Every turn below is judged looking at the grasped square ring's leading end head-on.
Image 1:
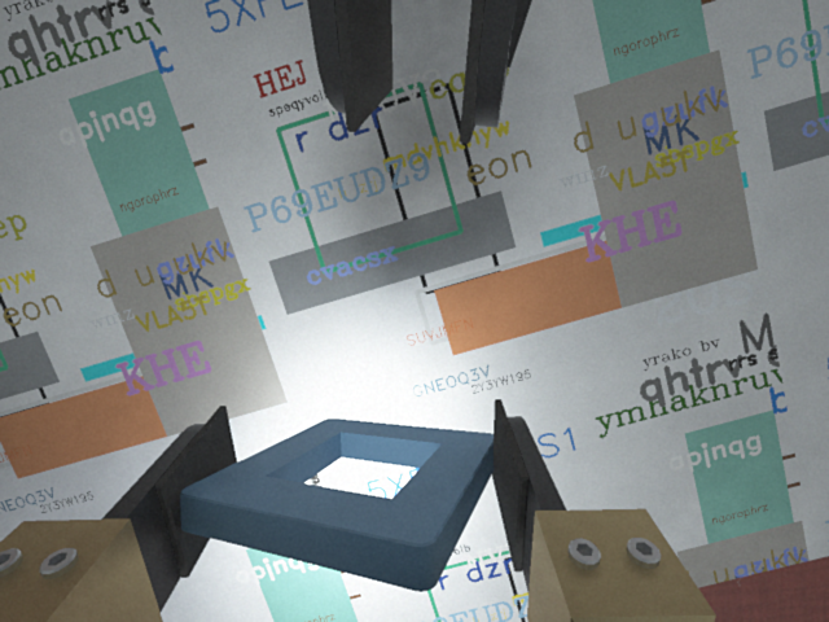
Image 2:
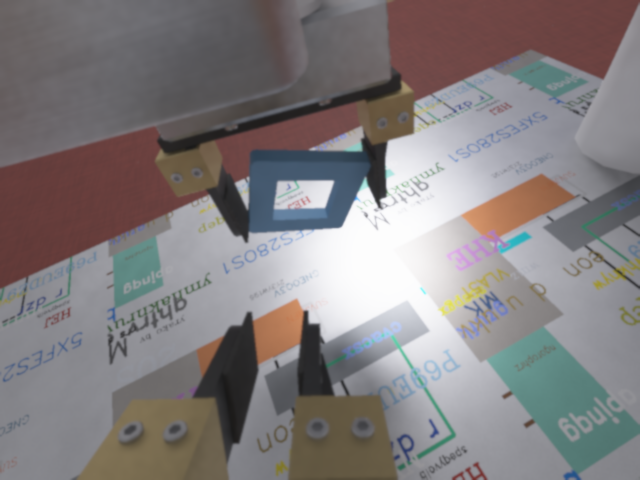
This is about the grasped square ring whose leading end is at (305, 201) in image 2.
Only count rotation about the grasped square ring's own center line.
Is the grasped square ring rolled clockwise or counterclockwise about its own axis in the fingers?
clockwise

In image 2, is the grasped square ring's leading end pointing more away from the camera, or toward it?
toward

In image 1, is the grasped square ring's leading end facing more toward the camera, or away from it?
toward

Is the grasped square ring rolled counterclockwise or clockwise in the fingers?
clockwise
